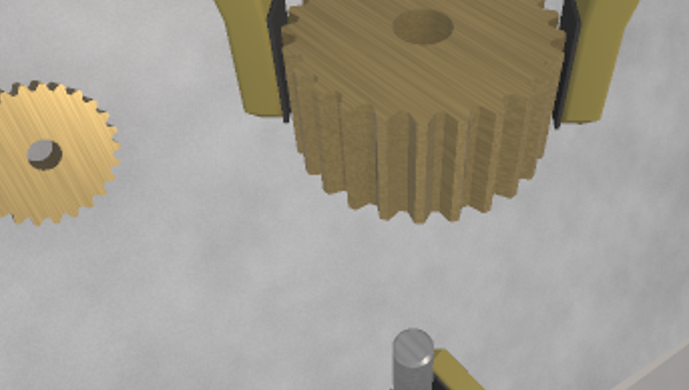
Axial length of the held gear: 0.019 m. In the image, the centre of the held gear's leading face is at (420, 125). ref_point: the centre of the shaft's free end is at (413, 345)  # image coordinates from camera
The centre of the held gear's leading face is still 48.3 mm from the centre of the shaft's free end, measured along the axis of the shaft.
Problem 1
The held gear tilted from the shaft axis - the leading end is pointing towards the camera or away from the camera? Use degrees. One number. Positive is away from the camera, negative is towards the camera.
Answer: 0

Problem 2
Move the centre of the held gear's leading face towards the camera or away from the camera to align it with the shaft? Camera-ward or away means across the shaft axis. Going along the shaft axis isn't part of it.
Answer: Towards

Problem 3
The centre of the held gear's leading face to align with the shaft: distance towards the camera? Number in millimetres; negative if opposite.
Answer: +11.9

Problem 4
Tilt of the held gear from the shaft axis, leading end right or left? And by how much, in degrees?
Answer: 0 degrees

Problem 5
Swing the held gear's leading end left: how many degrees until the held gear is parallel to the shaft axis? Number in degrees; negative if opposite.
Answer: 0

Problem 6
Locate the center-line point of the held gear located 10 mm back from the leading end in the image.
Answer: (421, 76)

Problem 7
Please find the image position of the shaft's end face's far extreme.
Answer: (413, 329)

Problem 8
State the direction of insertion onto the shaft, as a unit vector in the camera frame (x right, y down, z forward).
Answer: [0.01, 0.73, 0.68]

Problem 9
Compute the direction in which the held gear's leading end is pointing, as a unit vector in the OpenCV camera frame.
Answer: [0.00, 0.73, 0.68]

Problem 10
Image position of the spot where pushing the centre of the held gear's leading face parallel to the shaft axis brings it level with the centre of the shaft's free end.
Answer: (416, 292)

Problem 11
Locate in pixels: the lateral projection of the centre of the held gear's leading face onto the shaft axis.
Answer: (415, 181)
